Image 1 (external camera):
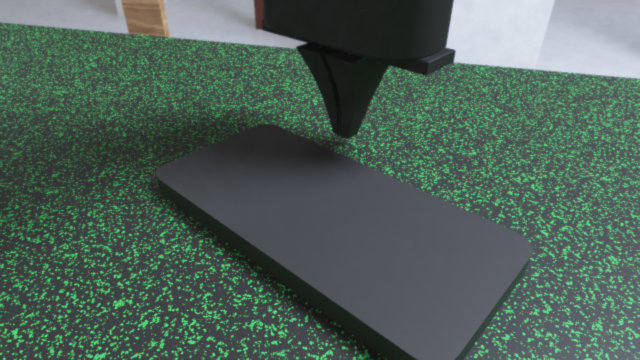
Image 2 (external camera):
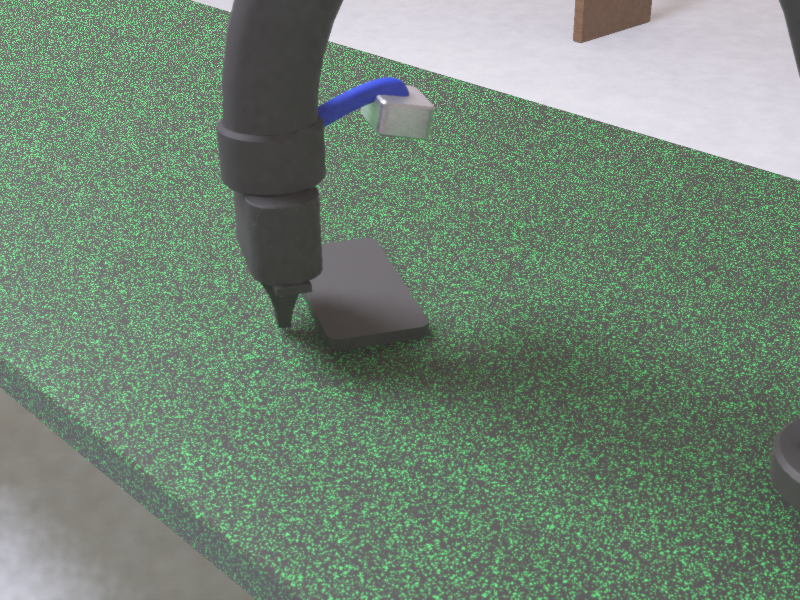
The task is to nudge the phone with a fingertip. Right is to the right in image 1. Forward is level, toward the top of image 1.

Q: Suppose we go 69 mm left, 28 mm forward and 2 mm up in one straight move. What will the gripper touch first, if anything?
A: Nothing
